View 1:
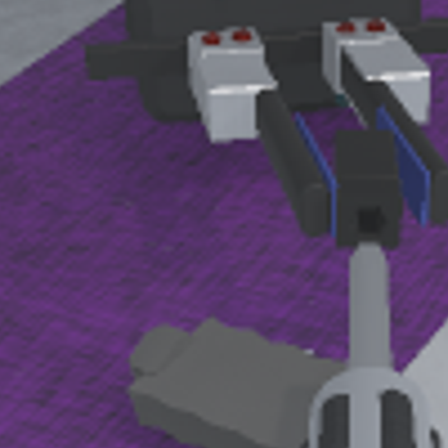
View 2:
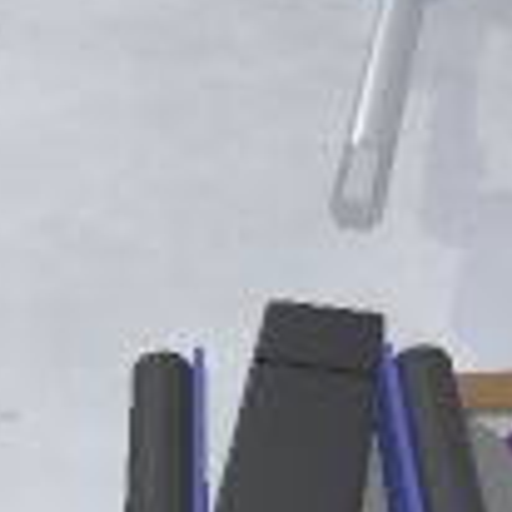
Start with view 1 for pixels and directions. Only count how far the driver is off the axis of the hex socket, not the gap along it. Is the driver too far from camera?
No
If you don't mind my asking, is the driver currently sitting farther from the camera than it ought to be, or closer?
closer
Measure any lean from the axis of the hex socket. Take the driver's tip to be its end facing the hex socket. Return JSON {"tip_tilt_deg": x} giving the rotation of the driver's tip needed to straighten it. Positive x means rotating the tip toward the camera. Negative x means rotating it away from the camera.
{"tip_tilt_deg": 7}
